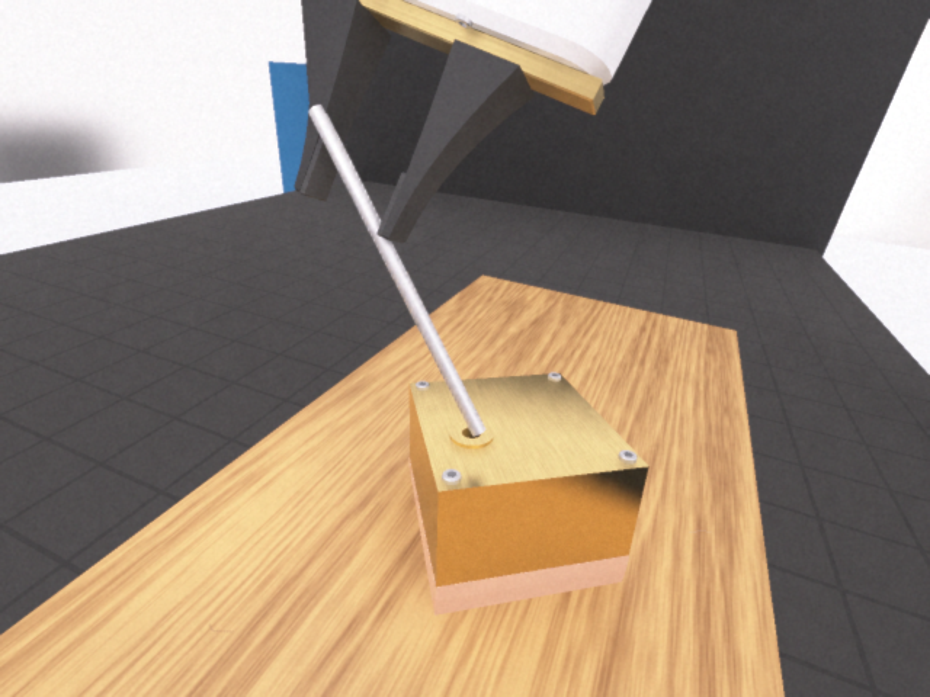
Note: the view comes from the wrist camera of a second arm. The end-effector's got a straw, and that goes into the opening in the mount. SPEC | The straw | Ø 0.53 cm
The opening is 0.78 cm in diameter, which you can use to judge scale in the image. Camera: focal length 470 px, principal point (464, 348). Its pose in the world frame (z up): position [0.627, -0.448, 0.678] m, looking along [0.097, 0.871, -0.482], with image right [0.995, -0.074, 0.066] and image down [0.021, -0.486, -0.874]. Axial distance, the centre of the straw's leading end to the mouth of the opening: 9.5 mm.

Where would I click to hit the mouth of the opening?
(471, 432)
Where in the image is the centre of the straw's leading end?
(479, 432)
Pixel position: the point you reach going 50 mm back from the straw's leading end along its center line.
(414, 305)
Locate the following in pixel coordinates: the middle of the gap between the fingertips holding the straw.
(349, 217)
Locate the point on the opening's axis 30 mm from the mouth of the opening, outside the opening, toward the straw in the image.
(475, 362)
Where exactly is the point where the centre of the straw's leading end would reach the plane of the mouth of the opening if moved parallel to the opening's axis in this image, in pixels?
(477, 454)
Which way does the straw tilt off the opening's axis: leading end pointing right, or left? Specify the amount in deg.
Right, 29°
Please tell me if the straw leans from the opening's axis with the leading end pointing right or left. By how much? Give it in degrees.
Right, 29°
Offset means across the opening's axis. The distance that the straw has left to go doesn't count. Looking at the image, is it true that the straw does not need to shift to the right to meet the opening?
Yes
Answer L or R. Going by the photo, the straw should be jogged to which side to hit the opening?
L
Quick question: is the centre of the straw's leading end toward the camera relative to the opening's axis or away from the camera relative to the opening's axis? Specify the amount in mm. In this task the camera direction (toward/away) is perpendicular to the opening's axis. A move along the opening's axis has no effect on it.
Toward, 14 mm
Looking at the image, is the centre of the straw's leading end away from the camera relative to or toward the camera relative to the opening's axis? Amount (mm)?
Toward, 14 mm
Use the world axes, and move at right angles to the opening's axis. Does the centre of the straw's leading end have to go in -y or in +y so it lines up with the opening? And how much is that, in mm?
+y, 14 mm
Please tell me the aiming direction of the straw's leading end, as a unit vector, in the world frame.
[0.47, -0.36, -0.80]
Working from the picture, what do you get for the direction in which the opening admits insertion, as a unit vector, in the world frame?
[0.02, -0.12, -0.99]
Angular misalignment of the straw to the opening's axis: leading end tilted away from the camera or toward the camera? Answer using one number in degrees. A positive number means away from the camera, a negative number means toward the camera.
-14
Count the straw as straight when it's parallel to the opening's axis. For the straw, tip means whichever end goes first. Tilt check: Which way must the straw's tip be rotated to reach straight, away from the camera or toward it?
The tip must be rotated 14° away from the camera.
